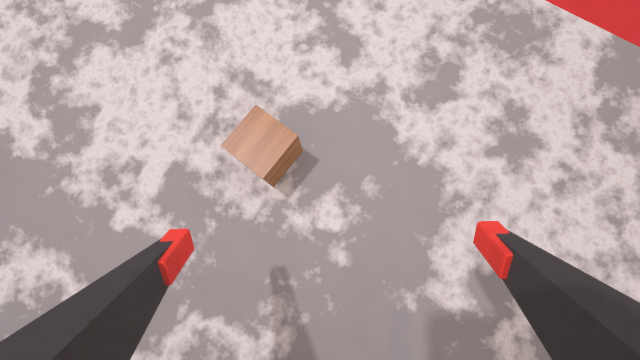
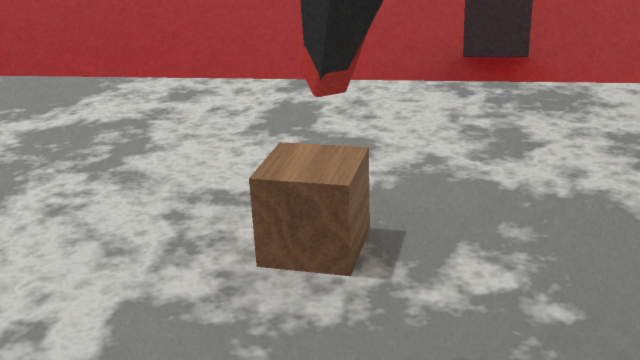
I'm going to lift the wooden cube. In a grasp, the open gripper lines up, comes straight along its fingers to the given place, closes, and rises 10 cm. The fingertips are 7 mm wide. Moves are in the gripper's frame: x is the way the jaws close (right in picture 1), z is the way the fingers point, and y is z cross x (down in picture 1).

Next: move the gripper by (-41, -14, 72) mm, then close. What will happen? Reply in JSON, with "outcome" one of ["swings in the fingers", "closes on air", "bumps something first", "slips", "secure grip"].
{"outcome": "secure grip"}

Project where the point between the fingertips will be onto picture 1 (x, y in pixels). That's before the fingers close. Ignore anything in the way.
(257, 143)

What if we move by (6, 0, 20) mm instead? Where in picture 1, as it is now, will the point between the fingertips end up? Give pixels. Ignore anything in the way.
(344, 207)
